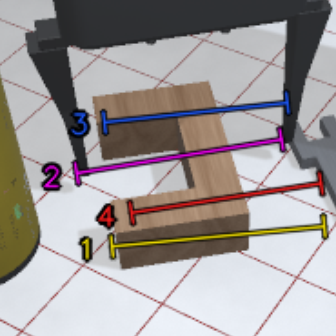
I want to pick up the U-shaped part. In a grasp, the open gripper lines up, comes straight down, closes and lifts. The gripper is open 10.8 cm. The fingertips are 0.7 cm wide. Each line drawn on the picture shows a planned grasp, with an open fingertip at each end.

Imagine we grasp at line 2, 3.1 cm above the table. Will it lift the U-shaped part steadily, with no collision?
No.
